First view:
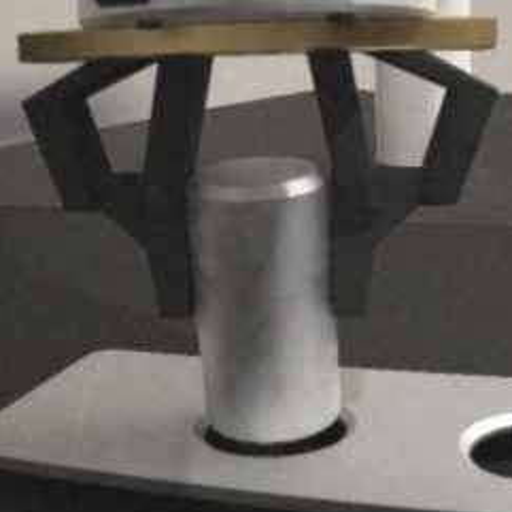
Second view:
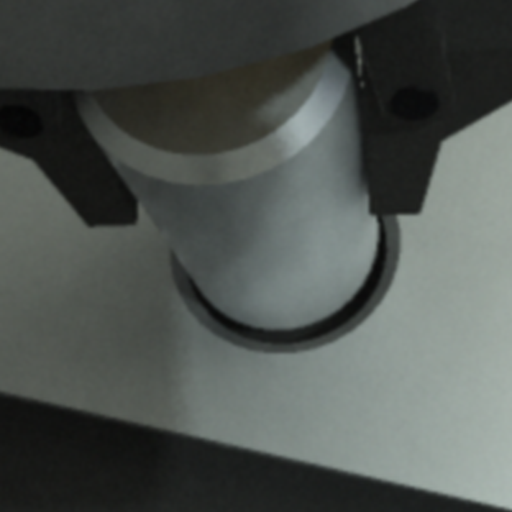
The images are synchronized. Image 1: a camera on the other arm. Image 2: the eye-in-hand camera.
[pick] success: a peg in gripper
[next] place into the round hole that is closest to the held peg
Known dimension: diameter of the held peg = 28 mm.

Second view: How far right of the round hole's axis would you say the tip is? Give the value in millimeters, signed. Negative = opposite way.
-0.1
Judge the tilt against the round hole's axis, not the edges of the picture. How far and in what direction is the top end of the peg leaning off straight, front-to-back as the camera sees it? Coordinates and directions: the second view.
4.9° toward the camera
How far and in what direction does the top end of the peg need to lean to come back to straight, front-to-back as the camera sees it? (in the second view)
4.9° away from the camera
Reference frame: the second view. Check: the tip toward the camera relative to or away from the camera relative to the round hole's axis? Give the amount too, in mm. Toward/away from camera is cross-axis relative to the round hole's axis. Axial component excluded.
toward, 0.1 mm
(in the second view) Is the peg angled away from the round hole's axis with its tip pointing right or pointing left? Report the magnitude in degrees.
right, 2.0°
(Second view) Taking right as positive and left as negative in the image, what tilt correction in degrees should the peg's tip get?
-2.0°
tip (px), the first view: [274, 418]
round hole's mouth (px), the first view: [274, 423]
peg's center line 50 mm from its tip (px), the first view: [256, 186]
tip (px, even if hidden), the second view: [282, 240]
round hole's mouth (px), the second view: [284, 244]
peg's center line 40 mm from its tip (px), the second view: [231, 105]
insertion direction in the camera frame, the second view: [0.08, 0.26, 0.96]
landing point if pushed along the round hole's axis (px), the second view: [283, 244]
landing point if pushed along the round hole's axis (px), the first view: [274, 424]
